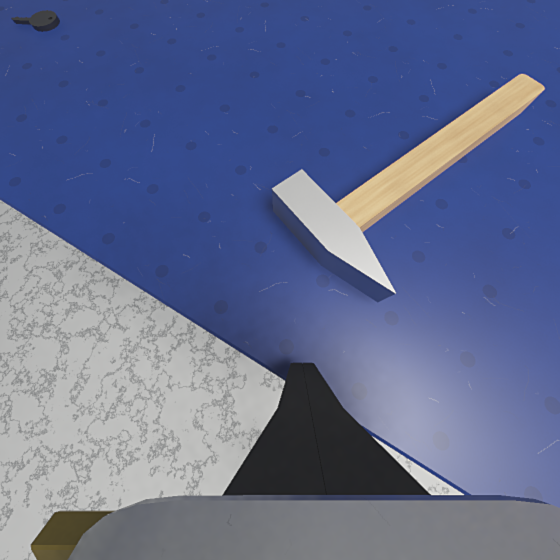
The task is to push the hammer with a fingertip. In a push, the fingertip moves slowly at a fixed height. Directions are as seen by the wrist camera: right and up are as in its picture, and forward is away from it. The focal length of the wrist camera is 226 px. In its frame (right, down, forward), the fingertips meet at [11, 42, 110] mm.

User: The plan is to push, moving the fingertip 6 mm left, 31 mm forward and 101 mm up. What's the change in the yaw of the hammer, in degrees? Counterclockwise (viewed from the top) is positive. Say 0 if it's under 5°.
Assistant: -18

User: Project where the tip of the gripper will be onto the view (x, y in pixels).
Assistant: [288, 185]

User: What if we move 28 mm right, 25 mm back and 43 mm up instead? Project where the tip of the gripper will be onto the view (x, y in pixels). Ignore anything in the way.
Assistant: [381, 277]

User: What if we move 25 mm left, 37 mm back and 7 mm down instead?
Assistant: [236, 430]

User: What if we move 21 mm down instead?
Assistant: [302, 410]

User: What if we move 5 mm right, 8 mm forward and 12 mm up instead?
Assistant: [309, 337]

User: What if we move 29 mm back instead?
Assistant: [308, 397]
